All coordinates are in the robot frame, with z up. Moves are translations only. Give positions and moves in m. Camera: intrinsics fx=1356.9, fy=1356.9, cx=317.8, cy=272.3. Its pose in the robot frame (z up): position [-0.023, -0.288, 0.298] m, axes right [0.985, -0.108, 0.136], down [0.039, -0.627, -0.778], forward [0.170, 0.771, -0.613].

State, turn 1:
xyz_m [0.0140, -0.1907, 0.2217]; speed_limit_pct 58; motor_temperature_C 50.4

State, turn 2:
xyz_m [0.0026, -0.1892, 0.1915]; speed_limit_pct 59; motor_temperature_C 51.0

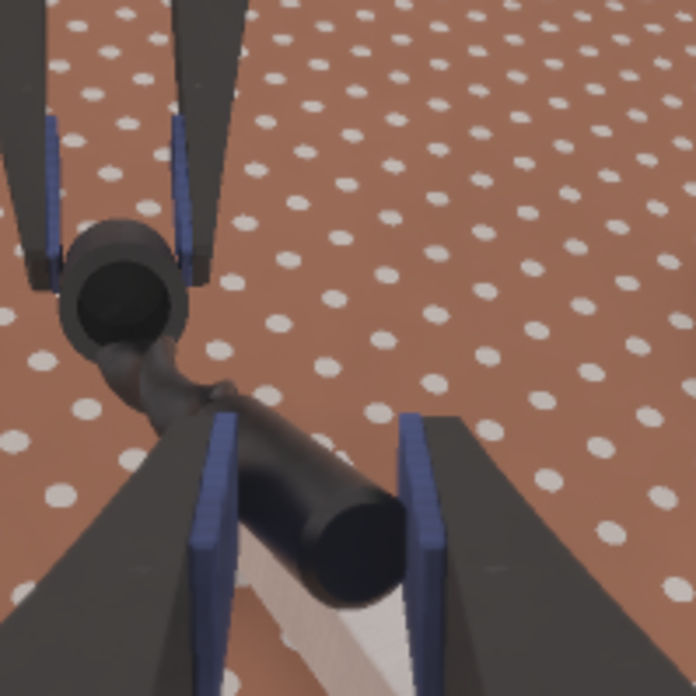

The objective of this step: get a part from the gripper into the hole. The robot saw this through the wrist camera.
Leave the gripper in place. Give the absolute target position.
[0.0026, -0.1892, 0.1915]

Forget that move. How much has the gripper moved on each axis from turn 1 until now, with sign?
[-0.0114, 0.0015, -0.0302]

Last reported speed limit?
59%
